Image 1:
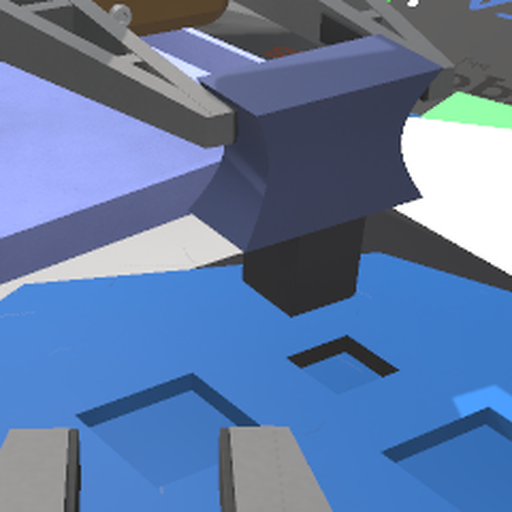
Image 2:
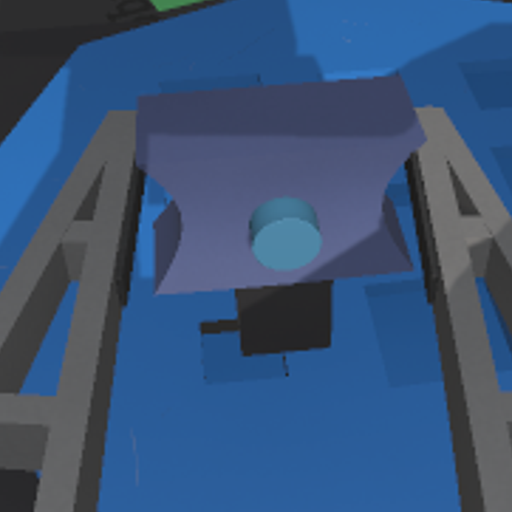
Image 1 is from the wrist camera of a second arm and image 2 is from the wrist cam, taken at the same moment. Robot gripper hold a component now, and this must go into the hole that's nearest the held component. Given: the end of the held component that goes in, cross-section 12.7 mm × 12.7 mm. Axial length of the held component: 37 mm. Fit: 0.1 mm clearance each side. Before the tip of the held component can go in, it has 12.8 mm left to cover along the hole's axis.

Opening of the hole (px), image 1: (342, 364)
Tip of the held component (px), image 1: (297, 289)
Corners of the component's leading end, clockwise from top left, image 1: (244, 282), (304, 263), (352, 297), (291, 317)
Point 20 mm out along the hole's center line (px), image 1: (352, 254)
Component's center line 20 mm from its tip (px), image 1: (310, 176)
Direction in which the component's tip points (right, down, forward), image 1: [-0.03, 0.83, 0.56]
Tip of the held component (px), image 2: (281, 321)
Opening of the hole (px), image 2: (242, 348)
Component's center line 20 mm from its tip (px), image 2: (279, 220)
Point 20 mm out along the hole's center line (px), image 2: (237, 263)
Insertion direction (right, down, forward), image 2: [0.02, 0.83, 0.56]
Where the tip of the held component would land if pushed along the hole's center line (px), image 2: (282, 373)
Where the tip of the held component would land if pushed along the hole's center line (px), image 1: (292, 358)

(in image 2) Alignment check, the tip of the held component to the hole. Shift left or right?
Left

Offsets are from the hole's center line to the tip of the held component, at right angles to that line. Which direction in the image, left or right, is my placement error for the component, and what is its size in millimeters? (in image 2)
Right, 6.1 mm

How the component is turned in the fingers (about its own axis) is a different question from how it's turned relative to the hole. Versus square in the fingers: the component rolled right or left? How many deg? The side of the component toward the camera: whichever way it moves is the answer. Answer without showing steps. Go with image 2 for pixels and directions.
Right, 6°

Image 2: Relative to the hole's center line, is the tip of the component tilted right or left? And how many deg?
Right, 1°

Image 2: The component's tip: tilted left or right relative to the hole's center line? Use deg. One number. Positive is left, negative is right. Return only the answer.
-1

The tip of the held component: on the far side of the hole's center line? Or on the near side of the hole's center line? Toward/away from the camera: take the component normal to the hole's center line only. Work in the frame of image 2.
Near side

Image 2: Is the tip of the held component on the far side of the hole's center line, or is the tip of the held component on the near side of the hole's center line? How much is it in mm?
Near side, 5.2 mm
